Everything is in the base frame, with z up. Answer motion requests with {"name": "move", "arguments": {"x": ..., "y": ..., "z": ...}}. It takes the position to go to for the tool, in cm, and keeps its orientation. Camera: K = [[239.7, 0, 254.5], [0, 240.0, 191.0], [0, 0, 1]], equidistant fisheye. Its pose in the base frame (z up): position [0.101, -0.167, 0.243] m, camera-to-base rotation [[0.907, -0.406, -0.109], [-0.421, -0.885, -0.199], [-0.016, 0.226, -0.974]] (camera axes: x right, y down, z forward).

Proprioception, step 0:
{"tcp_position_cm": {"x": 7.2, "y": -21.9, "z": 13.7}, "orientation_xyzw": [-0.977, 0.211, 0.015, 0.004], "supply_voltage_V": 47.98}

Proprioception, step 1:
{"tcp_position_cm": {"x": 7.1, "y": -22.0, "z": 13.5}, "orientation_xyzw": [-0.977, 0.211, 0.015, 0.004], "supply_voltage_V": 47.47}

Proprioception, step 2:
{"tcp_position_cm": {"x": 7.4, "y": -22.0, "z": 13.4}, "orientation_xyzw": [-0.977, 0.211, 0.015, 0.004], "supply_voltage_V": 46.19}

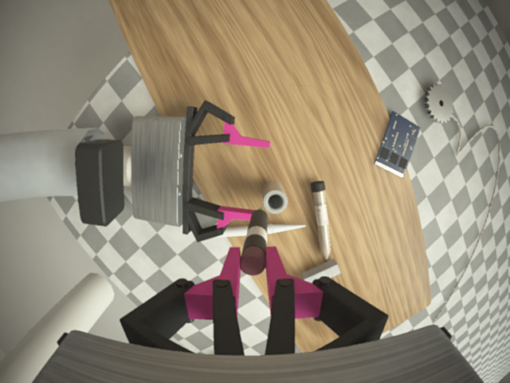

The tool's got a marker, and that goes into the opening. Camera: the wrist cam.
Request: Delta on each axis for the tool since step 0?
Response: {"x": 0.2, "y": -0.1, "z": -0.3}

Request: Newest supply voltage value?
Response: 46.19 V

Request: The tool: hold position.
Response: {"name": "move", "arguments": {"x": 7.4, "y": -22.0, "z": 13.4}}
